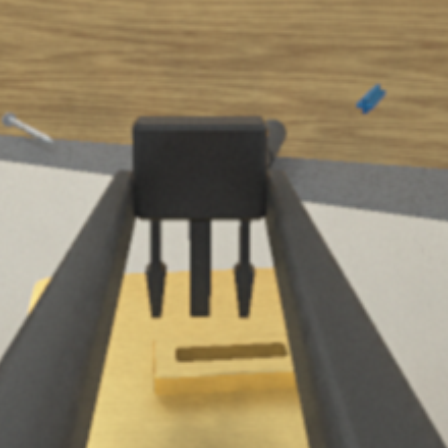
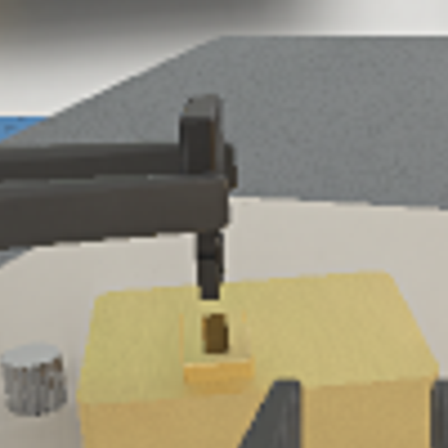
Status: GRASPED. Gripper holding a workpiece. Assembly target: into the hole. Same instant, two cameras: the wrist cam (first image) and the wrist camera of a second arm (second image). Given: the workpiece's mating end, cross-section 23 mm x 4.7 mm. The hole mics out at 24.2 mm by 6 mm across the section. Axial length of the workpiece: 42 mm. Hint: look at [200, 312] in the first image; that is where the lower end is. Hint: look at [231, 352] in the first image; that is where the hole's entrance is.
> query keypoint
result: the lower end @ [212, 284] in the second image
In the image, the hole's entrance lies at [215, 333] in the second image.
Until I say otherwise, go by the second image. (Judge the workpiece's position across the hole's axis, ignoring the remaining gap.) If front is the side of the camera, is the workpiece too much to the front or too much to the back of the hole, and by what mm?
Too much to the back, 7 mm.
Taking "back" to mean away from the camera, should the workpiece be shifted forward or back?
forward
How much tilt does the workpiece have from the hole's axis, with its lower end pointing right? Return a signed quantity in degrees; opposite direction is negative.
0
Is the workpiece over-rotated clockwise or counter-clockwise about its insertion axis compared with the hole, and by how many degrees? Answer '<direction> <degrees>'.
clockwise 5
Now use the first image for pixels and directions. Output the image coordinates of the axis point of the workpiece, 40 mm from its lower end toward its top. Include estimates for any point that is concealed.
[200, 131]
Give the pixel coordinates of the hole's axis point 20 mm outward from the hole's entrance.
[232, 266]
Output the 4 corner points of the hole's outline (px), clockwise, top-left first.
[174, 347], [284, 341], [289, 356], [175, 362]
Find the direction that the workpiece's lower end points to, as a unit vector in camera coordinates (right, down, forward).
[0.00, 0.97, 0.24]
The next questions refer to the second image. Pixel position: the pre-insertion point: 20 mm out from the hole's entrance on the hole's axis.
[208, 251]
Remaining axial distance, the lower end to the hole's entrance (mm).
10 mm
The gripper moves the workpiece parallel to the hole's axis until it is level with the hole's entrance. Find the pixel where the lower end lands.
[215, 322]
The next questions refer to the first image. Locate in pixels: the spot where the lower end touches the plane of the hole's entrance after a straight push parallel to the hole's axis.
[200, 352]
